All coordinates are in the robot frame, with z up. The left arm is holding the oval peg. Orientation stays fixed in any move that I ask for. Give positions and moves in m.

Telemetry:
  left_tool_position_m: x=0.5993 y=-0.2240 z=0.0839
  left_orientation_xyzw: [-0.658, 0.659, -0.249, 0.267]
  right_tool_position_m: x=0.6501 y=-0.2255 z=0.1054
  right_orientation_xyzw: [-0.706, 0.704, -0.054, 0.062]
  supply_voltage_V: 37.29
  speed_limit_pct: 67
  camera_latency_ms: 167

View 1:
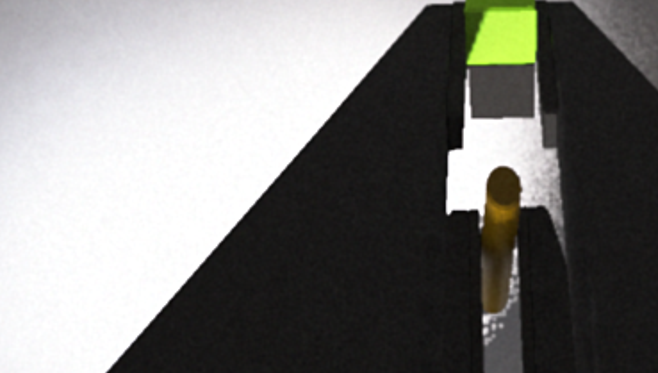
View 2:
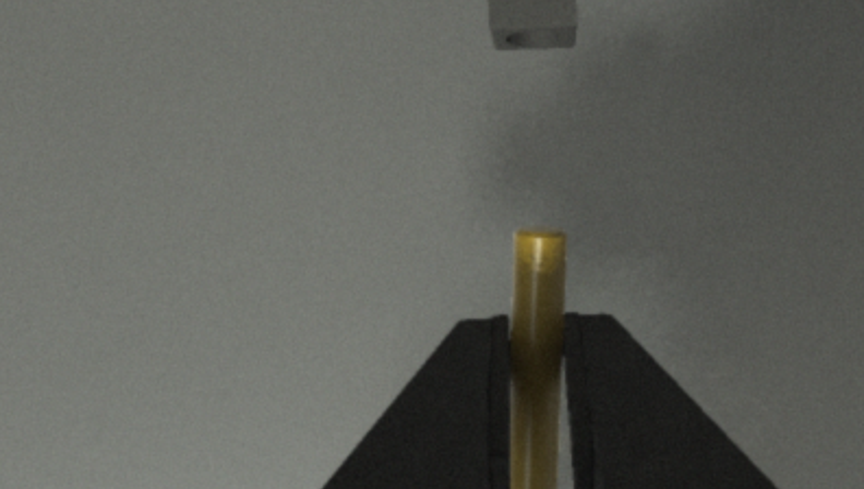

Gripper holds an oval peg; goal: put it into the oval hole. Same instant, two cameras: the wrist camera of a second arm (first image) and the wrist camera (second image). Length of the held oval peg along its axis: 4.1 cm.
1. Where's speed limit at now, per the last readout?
67%
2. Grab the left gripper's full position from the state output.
x=0.5993 y=-0.2240 z=0.0839
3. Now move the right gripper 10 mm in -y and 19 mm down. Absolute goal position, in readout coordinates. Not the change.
x=0.6501 y=-0.2355 z=0.0864
